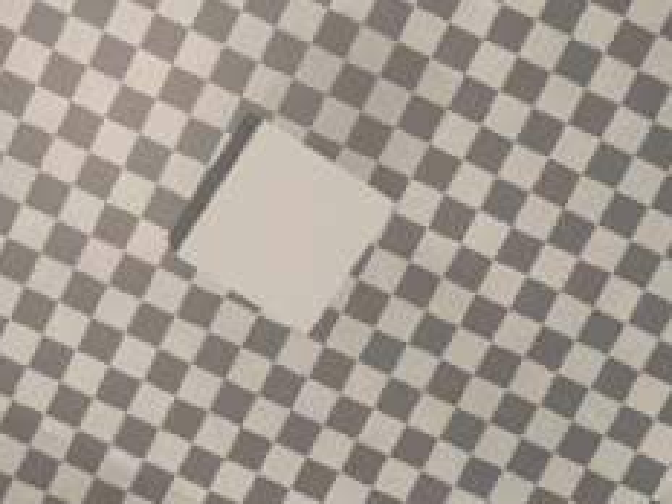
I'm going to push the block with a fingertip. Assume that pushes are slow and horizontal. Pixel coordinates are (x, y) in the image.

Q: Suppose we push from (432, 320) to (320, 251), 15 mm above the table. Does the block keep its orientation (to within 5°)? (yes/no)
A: yes
